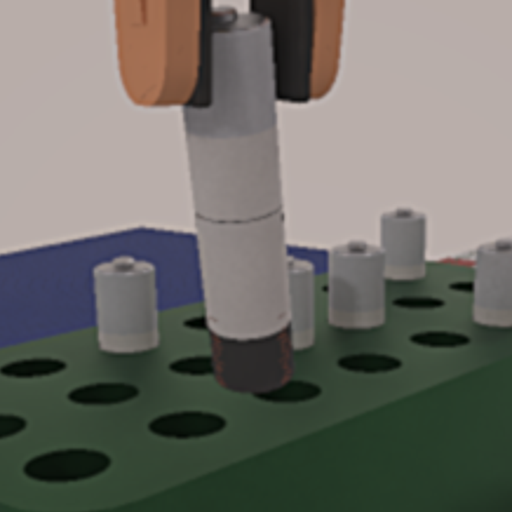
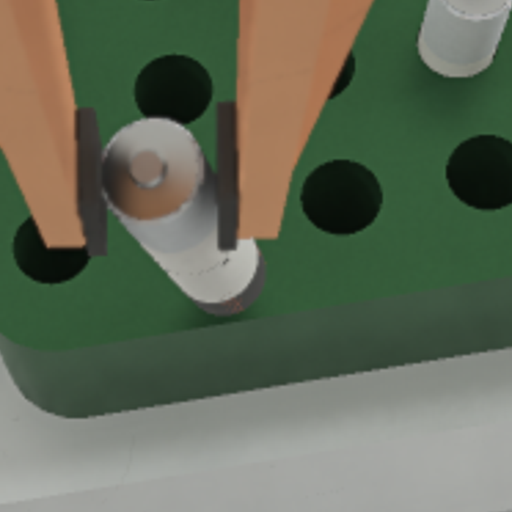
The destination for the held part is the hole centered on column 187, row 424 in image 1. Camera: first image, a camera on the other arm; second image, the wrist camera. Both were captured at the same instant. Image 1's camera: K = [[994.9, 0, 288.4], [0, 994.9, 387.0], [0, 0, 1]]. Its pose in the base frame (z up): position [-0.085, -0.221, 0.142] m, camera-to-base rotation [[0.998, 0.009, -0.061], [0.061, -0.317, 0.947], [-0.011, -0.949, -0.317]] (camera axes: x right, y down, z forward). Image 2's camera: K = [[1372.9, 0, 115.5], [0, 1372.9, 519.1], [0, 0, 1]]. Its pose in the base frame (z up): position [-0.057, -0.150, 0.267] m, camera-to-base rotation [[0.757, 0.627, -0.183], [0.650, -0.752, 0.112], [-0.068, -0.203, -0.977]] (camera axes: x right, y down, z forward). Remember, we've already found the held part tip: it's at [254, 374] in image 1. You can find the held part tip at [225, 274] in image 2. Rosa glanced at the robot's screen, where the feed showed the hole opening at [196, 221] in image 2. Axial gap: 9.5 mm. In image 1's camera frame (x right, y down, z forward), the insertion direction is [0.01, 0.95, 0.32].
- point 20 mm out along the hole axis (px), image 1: [181, 284]
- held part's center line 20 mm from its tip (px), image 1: [241, 230]
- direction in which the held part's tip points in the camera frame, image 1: [0.06, 0.85, 0.52]
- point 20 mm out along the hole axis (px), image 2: [194, 153]
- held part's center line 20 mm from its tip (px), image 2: [196, 234]
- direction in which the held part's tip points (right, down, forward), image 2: [0.24, 0.05, 0.97]
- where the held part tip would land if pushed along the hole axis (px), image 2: [224, 301]
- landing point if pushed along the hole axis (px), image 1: [256, 442]
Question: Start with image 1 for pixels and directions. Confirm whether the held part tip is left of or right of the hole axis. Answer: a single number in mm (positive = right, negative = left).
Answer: 9.3
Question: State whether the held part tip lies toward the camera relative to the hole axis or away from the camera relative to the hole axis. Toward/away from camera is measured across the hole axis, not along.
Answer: toward
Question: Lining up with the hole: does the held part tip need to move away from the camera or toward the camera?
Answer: away
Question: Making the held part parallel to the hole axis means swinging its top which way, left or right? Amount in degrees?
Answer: 4.1° right
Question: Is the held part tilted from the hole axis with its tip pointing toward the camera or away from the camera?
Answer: away
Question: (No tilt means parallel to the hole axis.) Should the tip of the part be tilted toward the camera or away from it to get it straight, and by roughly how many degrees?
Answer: Toward the camera, 12.6°
